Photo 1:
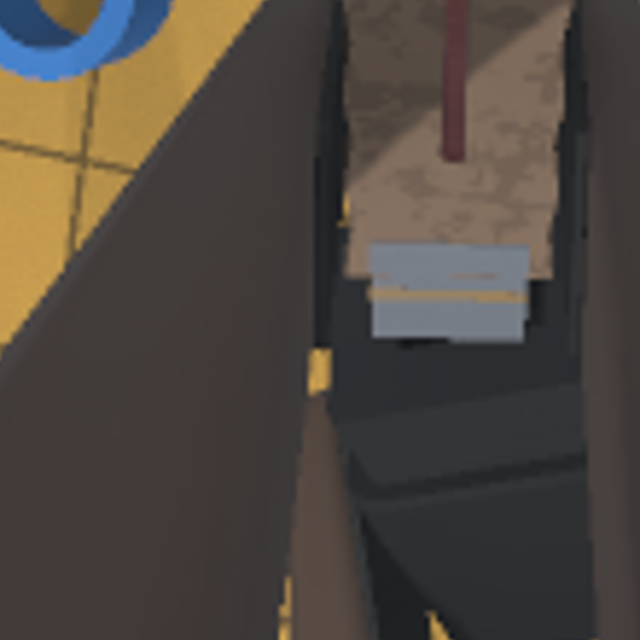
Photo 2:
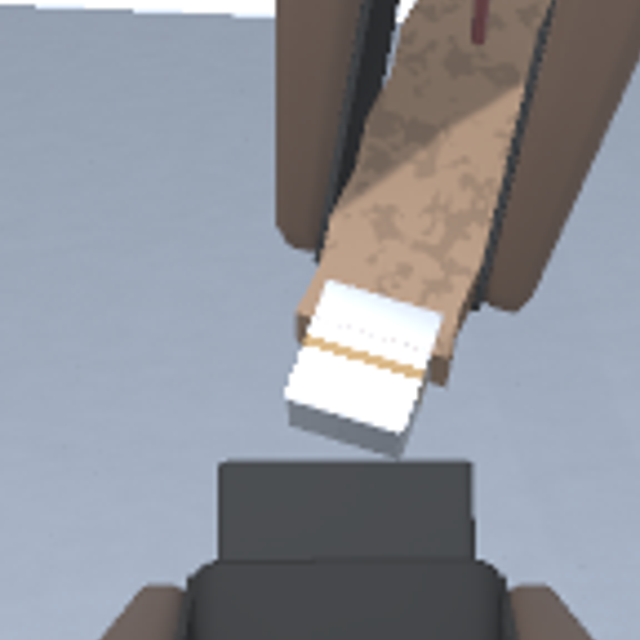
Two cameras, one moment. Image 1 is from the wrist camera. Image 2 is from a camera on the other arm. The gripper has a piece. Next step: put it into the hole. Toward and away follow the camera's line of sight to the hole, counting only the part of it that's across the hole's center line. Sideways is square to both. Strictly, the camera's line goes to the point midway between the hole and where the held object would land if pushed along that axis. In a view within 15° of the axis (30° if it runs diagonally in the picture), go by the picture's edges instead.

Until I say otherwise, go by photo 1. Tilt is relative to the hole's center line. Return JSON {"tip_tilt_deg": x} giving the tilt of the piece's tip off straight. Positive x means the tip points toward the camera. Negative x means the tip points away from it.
{"tip_tilt_deg": -8}
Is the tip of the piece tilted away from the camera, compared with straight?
Yes
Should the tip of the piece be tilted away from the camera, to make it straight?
No
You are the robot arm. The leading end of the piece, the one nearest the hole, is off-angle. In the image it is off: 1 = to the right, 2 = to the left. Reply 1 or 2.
2
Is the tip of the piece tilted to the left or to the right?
The tip is tilted to the left.
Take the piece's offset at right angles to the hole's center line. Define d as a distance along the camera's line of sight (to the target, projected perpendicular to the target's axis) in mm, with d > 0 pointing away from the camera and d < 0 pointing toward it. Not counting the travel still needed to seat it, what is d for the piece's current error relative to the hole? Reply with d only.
-2
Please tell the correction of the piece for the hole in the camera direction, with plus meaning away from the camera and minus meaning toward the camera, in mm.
+2 mm
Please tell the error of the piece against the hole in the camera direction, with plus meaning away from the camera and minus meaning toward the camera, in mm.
-2 mm
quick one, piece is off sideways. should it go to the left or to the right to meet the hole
to the right
